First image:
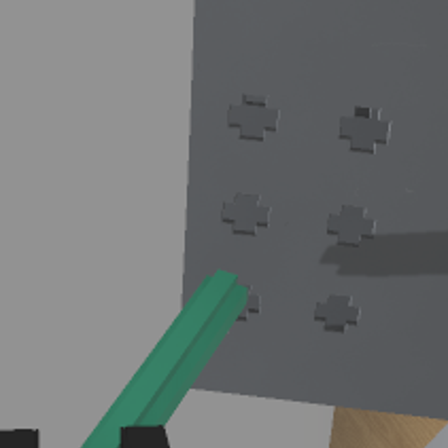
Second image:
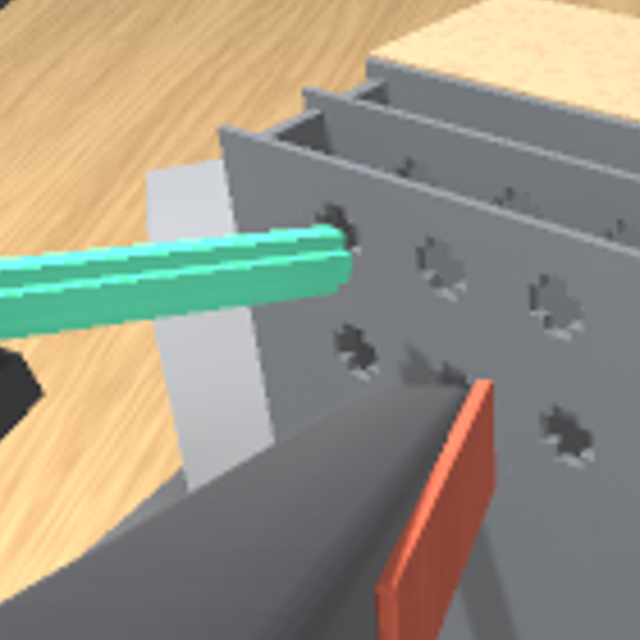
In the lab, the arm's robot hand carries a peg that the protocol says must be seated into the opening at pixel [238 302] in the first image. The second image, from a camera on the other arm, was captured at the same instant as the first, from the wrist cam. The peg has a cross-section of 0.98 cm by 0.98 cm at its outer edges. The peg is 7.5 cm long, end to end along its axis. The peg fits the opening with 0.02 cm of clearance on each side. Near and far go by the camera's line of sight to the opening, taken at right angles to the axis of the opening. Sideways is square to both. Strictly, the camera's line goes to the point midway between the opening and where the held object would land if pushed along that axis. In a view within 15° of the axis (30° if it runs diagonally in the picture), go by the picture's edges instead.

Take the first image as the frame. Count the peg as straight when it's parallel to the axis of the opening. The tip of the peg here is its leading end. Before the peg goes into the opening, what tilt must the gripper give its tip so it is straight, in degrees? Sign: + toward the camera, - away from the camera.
-8°
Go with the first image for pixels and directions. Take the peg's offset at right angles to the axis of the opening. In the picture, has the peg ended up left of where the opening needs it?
Yes
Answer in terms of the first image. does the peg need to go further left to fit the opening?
no
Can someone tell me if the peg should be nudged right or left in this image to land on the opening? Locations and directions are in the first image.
It should be nudged right.
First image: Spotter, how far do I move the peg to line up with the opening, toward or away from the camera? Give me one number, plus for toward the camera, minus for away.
-9.9 mm
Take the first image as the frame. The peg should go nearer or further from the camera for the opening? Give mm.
Further, 9.9 mm.
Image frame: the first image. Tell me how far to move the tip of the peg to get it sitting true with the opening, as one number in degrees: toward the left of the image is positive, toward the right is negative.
18°
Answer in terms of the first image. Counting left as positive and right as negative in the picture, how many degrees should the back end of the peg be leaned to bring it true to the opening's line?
-18°
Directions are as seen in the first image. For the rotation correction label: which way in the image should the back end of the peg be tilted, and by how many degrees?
Right, 18°
